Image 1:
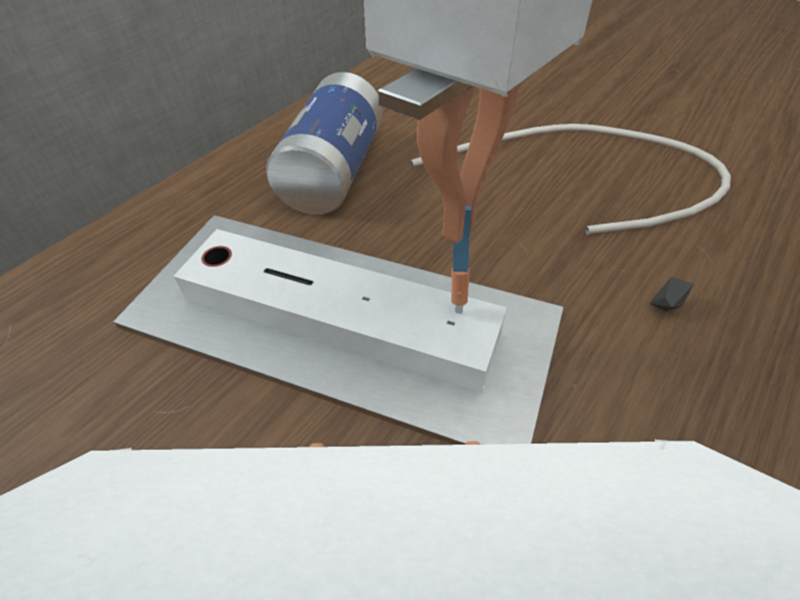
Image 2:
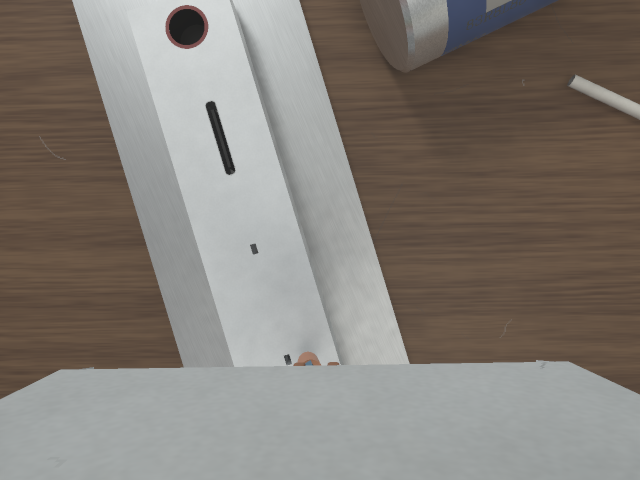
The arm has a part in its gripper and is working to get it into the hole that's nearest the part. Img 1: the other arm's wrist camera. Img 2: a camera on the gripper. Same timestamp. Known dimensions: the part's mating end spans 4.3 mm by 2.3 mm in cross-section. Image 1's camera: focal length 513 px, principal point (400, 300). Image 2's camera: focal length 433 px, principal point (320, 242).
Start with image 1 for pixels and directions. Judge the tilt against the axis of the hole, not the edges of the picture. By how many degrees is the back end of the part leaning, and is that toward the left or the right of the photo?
3°, toward the left.
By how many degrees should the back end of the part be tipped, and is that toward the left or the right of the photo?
3°, toward the right.
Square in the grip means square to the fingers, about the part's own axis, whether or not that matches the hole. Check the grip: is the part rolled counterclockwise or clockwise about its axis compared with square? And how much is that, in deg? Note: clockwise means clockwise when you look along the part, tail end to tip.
Counterclockwise, 30°
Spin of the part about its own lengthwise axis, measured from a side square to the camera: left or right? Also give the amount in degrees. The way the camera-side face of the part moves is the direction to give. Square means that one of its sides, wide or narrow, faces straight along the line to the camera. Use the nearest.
Unclear from this view: probably between 13° left and 26° right. I'd look again from closer, or from another side.
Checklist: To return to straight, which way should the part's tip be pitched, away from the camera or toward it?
The tip should be pitched 9° away from the camera.
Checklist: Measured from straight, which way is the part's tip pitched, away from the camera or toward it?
The tip is pitched 9° toward the camera.
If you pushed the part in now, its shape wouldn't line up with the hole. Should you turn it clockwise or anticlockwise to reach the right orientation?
Turn it clockwise.
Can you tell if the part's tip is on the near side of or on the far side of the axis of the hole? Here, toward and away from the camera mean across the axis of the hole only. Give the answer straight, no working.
Far side
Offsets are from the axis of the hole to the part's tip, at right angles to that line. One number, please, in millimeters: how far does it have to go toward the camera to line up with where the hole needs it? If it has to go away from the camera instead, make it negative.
+7 mm
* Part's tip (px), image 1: (459, 312)
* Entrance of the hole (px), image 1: (450, 323)
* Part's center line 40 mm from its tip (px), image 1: (461, 253)
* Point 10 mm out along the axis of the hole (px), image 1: (451, 311)
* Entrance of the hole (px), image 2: (287, 359)
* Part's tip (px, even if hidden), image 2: (307, 359)
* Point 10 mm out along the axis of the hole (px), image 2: (285, 366)
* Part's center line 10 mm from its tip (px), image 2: (308, 363)
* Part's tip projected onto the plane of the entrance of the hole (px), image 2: (307, 359)
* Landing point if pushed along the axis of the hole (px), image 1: (459, 313)
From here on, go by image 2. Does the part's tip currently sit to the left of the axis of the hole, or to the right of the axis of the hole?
Right
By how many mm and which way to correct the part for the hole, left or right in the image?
8 mm left
